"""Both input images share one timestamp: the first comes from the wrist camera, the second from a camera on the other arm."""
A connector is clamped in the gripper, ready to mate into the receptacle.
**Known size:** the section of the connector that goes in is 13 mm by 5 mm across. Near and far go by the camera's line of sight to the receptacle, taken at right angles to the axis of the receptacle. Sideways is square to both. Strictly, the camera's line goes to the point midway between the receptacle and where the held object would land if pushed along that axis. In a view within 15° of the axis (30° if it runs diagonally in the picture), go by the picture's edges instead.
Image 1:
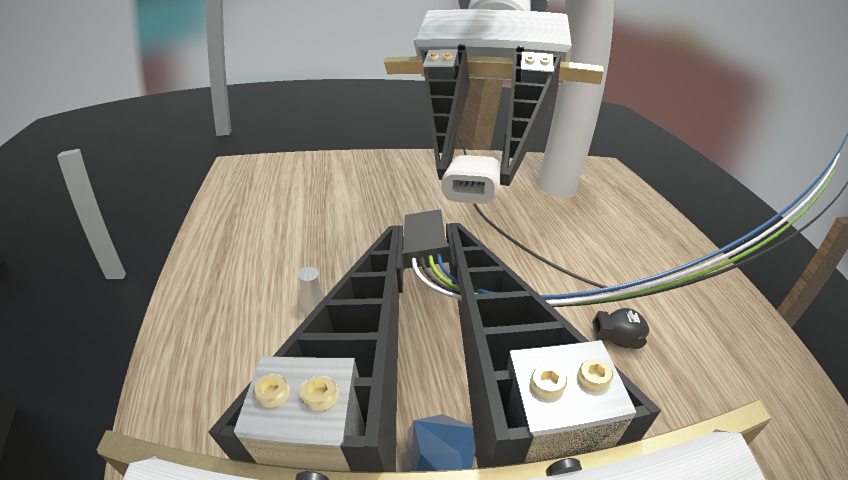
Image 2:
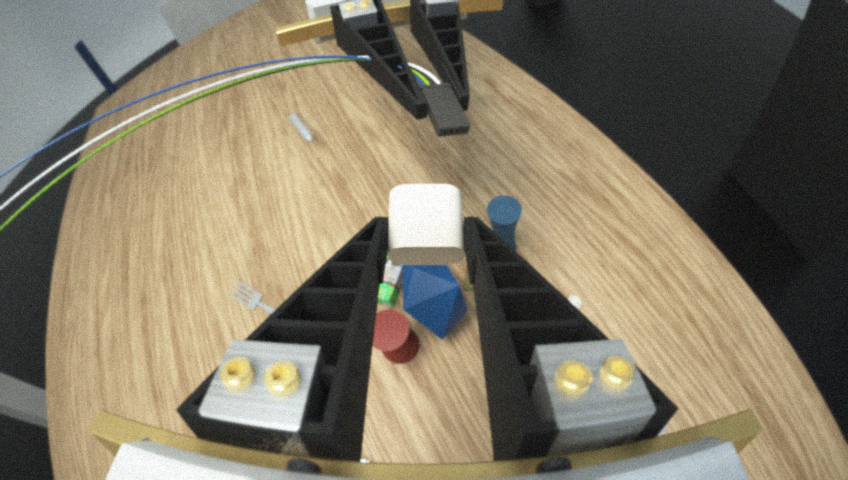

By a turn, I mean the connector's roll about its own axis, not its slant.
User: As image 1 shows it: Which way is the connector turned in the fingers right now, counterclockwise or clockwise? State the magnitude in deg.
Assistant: counterclockwise, 7°

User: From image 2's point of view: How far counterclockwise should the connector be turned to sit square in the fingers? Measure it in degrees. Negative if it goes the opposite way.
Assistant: 7
